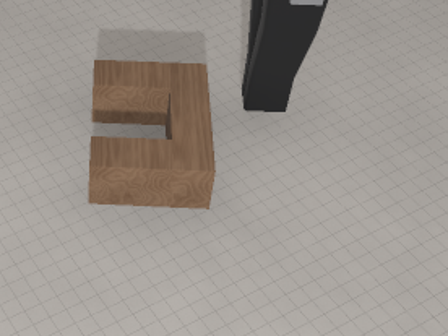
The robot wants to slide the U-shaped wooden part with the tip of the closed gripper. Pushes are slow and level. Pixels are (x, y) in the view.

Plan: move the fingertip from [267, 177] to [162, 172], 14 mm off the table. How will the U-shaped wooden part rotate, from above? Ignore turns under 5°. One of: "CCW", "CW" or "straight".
CW
